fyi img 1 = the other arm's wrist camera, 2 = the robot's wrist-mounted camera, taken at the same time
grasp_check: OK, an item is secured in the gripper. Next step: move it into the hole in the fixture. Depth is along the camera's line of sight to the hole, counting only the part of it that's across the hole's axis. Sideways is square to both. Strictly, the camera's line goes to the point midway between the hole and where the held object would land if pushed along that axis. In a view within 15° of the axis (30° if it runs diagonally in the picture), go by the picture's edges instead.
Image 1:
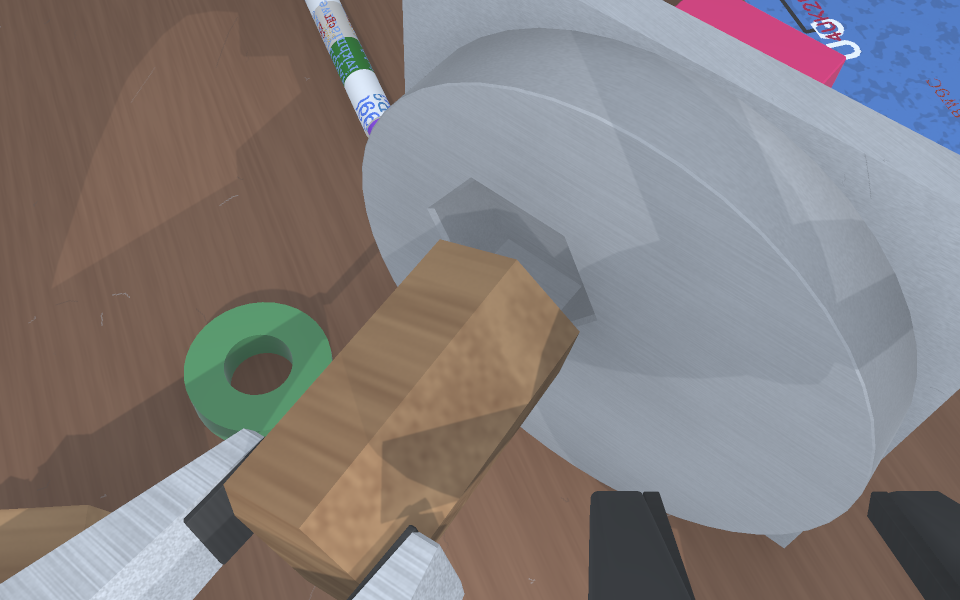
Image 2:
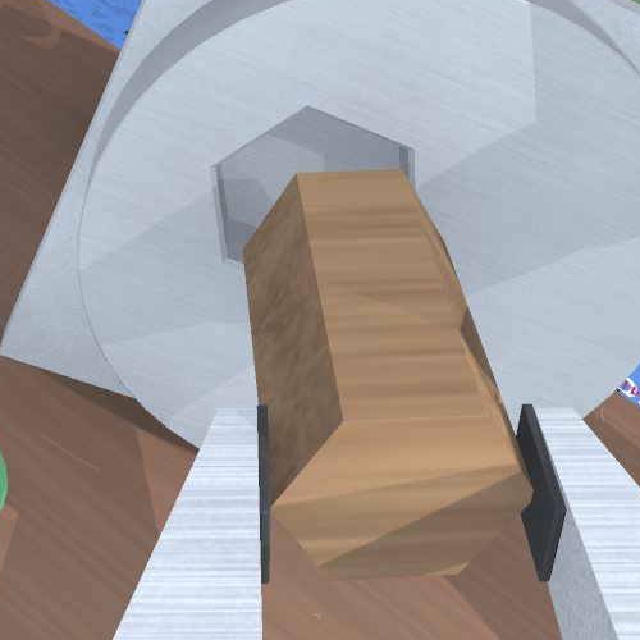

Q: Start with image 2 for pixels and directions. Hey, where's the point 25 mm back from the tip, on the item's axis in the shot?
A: (365, 336)
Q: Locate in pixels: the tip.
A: (344, 246)
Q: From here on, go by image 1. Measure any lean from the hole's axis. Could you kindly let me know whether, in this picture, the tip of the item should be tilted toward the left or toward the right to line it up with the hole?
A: The tip should be tilted toward the right.
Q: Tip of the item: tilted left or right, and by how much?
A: Left by 3°
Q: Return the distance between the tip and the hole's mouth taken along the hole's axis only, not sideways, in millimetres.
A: 9.6
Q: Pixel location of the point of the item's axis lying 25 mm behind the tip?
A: (426, 402)
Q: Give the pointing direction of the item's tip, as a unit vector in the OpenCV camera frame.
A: [0.56, -0.69, 0.46]
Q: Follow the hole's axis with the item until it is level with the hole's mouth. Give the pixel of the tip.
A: (530, 275)
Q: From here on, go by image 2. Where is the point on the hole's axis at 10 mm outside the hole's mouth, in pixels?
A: (318, 238)
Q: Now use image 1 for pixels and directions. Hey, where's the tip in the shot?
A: (501, 307)
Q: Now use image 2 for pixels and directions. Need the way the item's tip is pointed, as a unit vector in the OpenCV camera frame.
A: [-0.07, -0.58, 0.81]
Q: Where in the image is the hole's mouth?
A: (315, 208)
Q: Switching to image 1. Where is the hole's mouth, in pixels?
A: (509, 262)
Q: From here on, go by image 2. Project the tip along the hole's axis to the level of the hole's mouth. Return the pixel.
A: (340, 217)
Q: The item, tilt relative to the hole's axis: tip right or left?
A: Left
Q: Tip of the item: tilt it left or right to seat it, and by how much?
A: Right by 3°
